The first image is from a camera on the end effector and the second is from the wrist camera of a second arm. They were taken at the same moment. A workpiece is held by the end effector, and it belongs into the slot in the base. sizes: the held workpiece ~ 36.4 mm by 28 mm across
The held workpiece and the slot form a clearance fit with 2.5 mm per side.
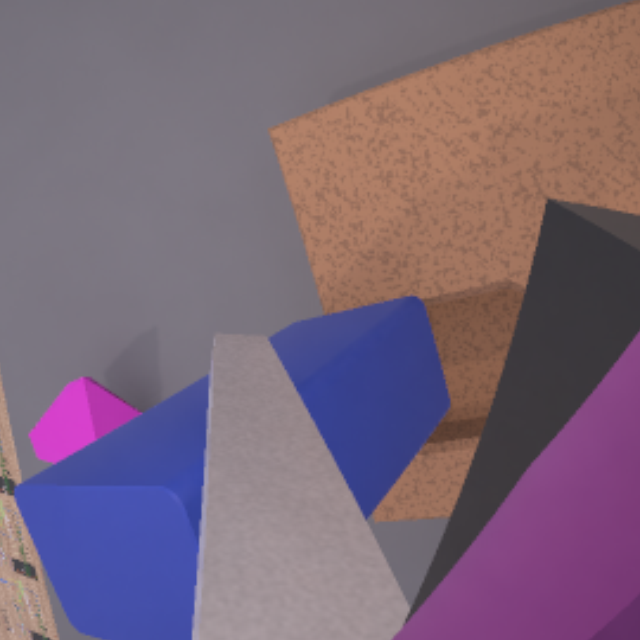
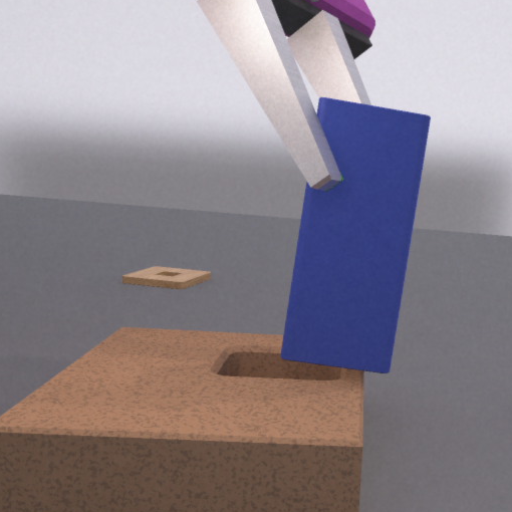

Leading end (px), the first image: [367, 366]
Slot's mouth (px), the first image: [454, 374]
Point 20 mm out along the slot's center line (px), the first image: [435, 403]
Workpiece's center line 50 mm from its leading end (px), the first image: [253, 464]
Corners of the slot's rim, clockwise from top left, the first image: [356, 322], [525, 285], [552, 429], [387, 451]
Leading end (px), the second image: [335, 357]
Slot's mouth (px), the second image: [282, 361]
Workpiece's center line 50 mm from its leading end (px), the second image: [358, 214]
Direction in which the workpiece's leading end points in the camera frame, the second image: [-0.16, 0.98, 0.07]
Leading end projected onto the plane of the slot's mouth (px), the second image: [335, 370]
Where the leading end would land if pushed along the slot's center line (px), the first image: [373, 360]
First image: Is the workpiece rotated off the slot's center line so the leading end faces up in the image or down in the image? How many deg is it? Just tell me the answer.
Up, 5.2°
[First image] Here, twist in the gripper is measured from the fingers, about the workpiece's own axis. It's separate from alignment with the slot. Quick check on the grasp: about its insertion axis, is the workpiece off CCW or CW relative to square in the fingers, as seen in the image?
CCW
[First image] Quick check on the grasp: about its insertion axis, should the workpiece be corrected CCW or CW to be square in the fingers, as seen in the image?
CW
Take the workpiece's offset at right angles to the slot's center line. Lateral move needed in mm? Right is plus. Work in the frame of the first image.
20.0 mm
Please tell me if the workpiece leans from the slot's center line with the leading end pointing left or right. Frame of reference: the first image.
Right
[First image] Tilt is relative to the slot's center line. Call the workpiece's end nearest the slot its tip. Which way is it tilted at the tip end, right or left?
right
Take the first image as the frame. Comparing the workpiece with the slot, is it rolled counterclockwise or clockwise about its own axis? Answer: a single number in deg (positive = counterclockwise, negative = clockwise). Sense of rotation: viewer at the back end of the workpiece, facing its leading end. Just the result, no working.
1.1
